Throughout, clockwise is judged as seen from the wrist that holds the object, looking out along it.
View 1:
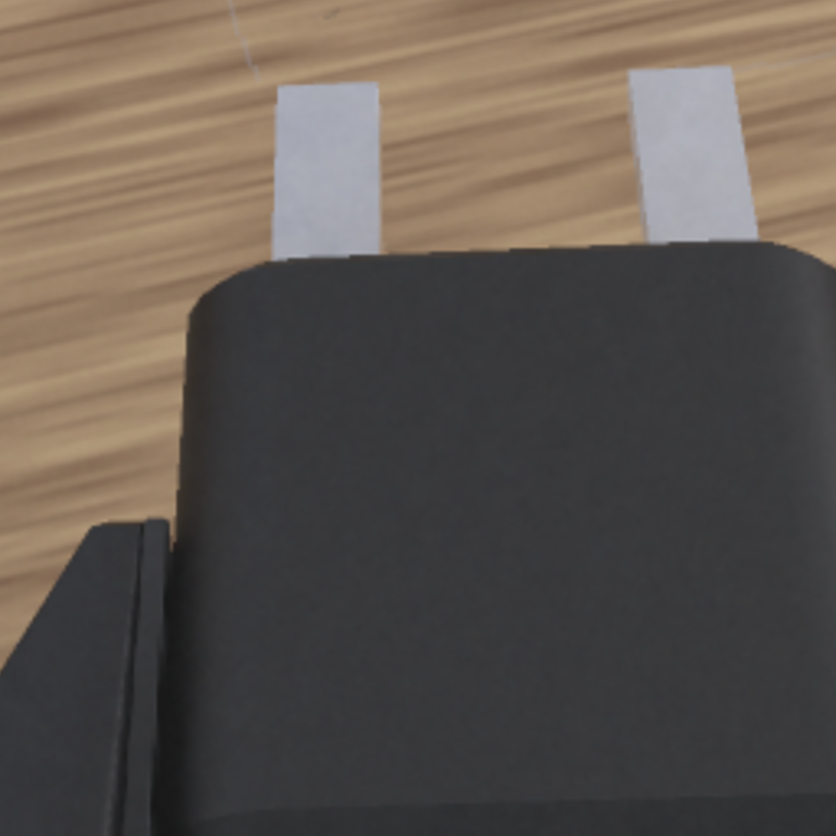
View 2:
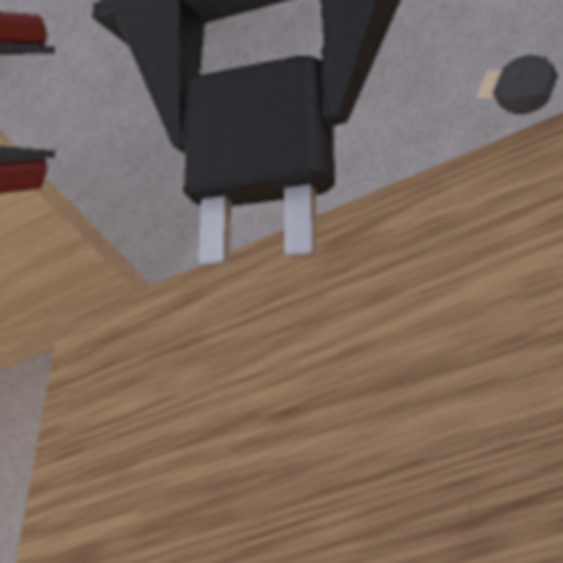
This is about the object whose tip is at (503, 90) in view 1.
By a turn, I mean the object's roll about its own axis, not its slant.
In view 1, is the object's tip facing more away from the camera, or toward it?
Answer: away
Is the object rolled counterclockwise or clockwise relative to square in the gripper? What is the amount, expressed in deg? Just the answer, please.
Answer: 4° counterclockwise
